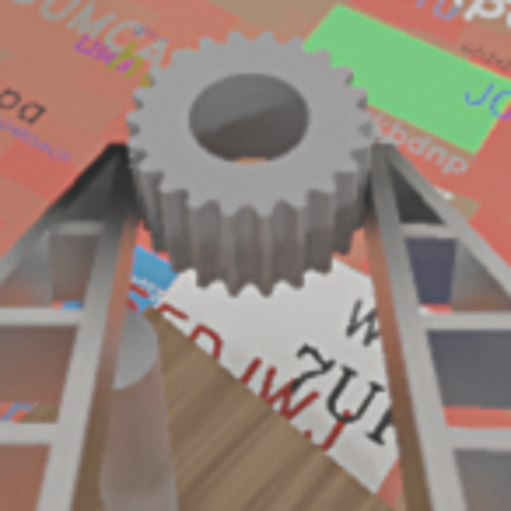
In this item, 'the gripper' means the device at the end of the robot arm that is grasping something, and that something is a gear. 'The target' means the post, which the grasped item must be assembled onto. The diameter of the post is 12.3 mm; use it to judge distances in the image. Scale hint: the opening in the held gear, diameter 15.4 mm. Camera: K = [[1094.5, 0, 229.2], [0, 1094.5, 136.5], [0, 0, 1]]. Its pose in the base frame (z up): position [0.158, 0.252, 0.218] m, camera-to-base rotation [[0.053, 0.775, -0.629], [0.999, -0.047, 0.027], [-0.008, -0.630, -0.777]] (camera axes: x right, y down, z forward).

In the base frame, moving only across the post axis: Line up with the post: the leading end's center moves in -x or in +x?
+x
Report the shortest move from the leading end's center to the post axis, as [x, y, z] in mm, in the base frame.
[18.6, -19.7, 0.0]
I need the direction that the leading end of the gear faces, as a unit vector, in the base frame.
[0.03, 0.03, -1.00]
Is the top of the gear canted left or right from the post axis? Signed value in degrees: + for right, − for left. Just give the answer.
-2
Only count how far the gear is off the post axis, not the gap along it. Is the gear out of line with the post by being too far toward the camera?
No
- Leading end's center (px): [252, 201]
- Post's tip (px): [111, 346]
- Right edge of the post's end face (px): [157, 342]
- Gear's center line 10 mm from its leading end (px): [250, 155]
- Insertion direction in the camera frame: [0.01, 0.63, 0.78]
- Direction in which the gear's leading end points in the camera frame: [0.04, 0.65, 0.76]
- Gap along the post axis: 5.1 mm
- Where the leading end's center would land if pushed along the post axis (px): [251, 222]
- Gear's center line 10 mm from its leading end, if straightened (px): [252, 157]
